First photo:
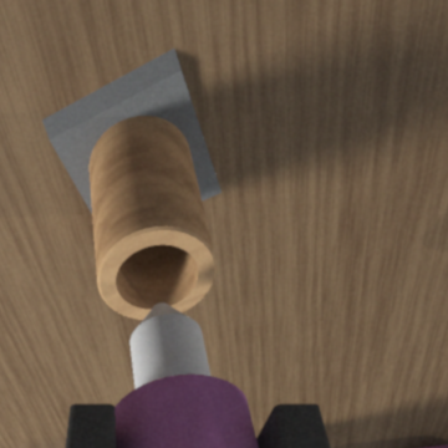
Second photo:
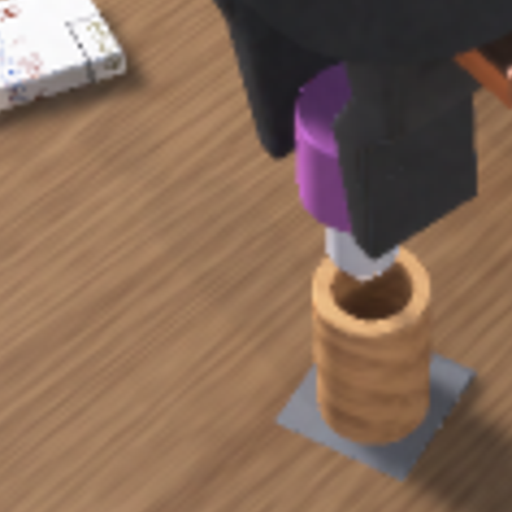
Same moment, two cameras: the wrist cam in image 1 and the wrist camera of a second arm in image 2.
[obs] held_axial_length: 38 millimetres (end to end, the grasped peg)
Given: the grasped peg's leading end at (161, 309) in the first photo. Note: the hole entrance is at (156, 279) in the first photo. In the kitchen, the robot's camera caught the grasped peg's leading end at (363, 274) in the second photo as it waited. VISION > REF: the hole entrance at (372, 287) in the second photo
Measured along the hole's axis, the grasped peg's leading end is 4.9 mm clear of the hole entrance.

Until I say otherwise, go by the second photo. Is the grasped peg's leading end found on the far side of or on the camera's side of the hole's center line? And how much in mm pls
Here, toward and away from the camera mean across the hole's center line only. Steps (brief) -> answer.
The second photo: tip at (363, 274), hole at (372, 287)
The first photo: tip at (161, 309), hole at (156, 279)
Let g be the gap along the axis, d the offset away from the second photo's camera, and s the offset to the right in the second photo
s ≈ -1.3 mm
In the second photo it looks 2.1 mm out along the axis: 0.62 g + 0.79 d = 2.1
In the first photo it looks 4.7 mm out along the axis: 0.68 g - 0.53 d - 0.51 s = 4.7
Solving: g = 5.0 mm, d = -1.2 mm
So: Camera's side, 1.2 mm
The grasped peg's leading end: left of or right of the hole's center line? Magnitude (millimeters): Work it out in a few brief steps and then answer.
Tip at (363, 274), hole at (372, 287)
Gap along the axis ≈ 4.9 mm
Pushed straight in, it lands at (364, 293)
Its miss has a component of 8.2 px left
Scale that way ≈ 6.21 px/mm
Offset = 8.2 / 6.21 = 1.3 mm
So: Left, 1.3 mm
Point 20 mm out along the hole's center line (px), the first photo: (171, 375)
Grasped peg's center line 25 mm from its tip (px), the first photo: (181, 439)
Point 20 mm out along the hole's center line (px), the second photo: (371, 205)
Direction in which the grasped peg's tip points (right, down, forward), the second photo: [0.04, 0.58, 0.82]
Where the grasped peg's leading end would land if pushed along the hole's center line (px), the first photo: (157, 287)
